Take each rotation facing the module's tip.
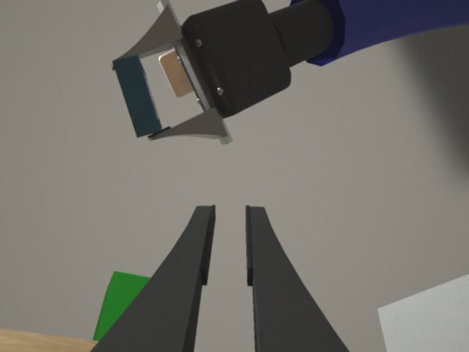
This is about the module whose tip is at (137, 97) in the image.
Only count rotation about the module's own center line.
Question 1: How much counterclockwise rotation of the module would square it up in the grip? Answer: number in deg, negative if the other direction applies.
10
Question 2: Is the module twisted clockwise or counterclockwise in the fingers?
Clockwise
